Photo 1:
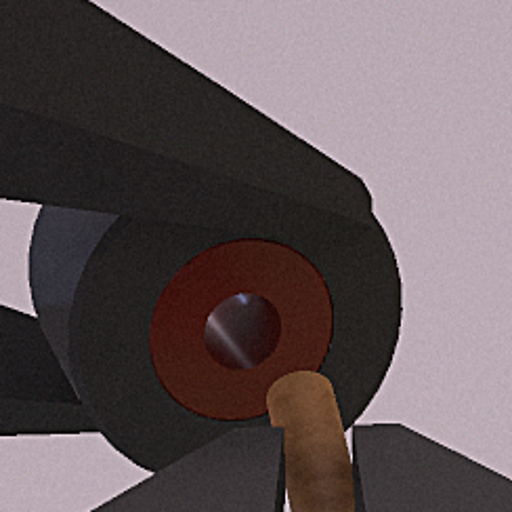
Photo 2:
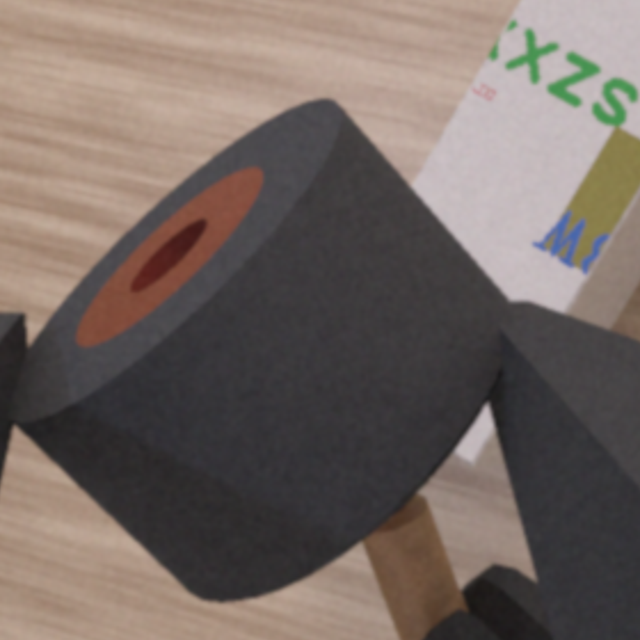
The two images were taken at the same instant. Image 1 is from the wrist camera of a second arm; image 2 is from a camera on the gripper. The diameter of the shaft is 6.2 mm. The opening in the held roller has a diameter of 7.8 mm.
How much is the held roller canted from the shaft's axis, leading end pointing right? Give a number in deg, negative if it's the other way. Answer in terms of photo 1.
13
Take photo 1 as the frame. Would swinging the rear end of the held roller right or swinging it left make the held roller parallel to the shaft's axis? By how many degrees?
13° right
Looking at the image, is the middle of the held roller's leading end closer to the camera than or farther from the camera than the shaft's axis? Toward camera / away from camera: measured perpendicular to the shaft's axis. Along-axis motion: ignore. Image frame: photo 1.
Closer
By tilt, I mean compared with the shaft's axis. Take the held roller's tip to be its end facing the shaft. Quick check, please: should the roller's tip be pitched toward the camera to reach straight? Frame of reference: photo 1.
No
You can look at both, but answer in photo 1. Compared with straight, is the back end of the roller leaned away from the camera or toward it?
Away from the camera
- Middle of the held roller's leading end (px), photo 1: (243, 332)
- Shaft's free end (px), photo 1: (298, 389)
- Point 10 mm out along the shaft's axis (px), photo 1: (280, 318)
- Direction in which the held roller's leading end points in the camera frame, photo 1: [0.33, 0.46, -0.83]
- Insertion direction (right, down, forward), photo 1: [0.17, 0.74, -0.65]
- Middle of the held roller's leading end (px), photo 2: (346, 442)
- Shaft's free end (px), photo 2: (388, 503)
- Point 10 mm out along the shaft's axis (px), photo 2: (348, 397)
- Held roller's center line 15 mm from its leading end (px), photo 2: (218, 307)
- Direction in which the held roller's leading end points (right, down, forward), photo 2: [0.65, 0.68, 0.33]
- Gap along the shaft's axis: 8 mm
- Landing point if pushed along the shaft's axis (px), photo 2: (379, 528)
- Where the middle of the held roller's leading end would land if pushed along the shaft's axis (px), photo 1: (255, 389)
